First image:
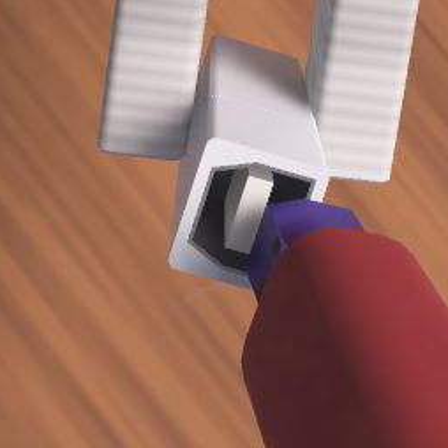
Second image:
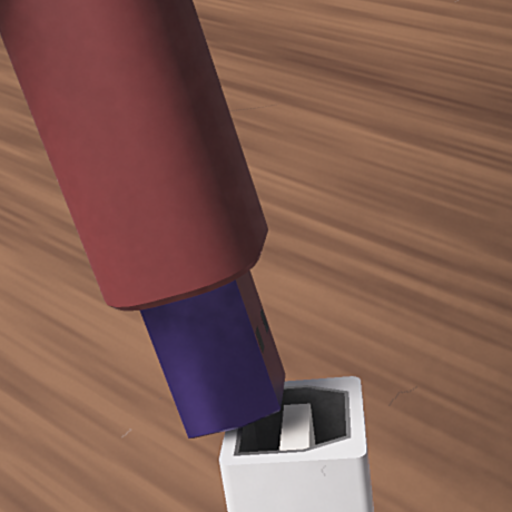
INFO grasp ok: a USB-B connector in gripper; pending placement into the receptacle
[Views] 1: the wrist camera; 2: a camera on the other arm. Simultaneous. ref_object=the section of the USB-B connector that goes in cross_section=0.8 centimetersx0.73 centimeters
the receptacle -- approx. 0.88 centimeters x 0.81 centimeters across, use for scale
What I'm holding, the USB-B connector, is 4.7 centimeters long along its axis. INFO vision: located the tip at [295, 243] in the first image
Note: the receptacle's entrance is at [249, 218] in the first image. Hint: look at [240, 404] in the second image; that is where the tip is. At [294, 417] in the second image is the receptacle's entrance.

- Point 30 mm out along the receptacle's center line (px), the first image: [260, 403]
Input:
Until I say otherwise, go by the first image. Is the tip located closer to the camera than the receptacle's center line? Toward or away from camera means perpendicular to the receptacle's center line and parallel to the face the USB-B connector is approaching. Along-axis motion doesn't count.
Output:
No
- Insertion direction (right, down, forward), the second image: [0.14, 0.95, 0.29]
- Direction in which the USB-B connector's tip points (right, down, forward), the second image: [0.31, 0.92, 0.22]
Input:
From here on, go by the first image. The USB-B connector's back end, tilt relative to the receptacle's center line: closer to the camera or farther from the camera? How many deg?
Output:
6.5 deg farther
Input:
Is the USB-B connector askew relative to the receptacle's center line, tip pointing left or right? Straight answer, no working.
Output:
Left
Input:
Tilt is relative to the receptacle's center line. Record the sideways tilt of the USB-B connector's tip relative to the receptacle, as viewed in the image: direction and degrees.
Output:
Left, 8.7°
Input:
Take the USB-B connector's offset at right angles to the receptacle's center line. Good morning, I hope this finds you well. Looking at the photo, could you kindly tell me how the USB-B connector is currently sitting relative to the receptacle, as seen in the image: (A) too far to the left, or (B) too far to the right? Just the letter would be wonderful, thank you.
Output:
B
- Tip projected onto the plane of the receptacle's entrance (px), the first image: [294, 237]
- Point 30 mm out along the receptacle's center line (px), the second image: [242, 34]
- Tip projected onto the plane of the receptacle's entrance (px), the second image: [243, 417]
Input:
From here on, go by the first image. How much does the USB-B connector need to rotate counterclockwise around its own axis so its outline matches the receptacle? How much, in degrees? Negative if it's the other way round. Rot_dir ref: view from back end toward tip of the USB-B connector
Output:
0.9
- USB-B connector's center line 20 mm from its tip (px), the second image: [157, 171]
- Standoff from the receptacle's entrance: 1.2 mm
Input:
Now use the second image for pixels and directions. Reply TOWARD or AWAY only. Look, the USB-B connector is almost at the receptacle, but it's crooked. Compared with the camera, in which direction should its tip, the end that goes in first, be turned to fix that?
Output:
AWAY
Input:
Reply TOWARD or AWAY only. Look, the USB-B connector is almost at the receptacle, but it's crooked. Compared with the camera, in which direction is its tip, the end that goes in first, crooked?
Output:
TOWARD
